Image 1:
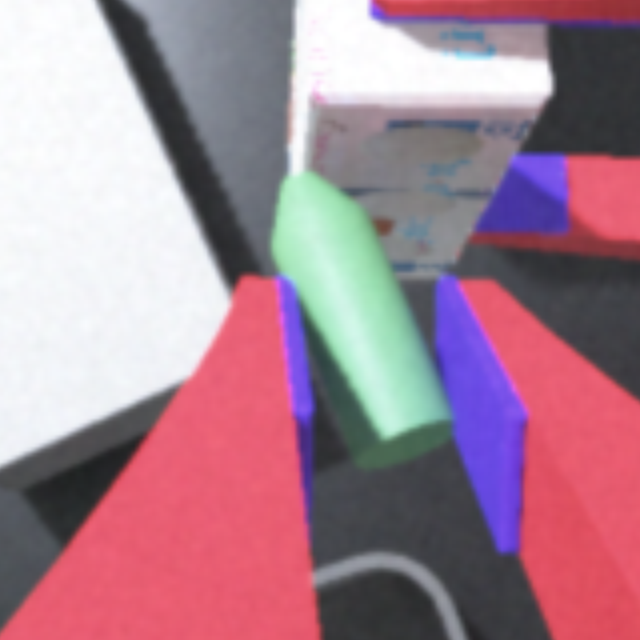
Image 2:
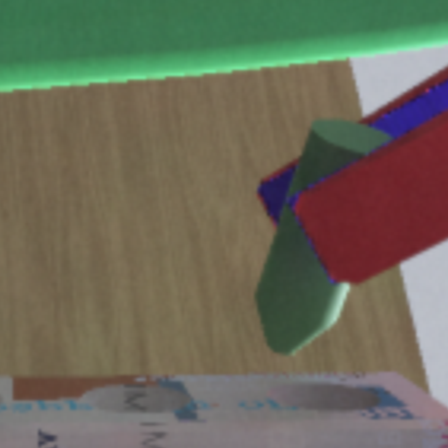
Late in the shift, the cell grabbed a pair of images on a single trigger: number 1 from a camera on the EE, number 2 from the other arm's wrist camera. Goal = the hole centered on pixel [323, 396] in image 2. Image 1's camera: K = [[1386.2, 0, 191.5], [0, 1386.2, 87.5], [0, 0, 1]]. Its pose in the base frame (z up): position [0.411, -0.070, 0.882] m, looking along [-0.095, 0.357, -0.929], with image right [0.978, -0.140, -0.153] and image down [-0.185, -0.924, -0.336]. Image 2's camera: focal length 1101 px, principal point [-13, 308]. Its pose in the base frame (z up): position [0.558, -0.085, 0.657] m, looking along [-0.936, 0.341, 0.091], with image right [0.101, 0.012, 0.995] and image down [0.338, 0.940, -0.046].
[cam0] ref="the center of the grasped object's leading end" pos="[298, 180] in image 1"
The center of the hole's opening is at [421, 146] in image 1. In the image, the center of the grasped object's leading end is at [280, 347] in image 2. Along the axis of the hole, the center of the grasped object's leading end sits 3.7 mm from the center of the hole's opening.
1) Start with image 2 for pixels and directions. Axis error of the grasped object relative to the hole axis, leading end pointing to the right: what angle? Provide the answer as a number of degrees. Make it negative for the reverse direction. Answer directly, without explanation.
-15

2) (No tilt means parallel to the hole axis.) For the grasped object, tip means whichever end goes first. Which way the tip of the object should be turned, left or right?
It should be turned to the right.

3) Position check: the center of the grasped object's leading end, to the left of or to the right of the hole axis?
Left

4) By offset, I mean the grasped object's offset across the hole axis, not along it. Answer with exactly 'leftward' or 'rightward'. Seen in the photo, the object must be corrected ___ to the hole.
rightward

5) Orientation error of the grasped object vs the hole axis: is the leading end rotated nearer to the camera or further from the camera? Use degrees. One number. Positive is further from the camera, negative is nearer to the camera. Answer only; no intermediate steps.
17

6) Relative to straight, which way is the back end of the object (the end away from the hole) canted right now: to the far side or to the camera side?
Camera side

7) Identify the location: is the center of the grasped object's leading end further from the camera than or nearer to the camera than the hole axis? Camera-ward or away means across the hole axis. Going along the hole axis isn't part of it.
Further

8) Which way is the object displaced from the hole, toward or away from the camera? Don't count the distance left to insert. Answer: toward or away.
away
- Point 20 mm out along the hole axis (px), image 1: [427, 308]
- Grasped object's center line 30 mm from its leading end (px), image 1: [391, 402]
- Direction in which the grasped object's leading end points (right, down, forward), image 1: [-0.31, -0.80, 0.51]
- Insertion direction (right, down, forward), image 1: [0.02, -0.94, 0.35]
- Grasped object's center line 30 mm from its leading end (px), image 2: [344, 169]
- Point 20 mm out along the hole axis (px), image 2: [329, 256]
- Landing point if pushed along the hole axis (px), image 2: [279, 370]
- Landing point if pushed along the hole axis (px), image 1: [298, 152]

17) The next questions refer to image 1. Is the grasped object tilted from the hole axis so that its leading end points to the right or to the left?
Left

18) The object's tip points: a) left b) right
a

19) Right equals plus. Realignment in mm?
15.1 mm
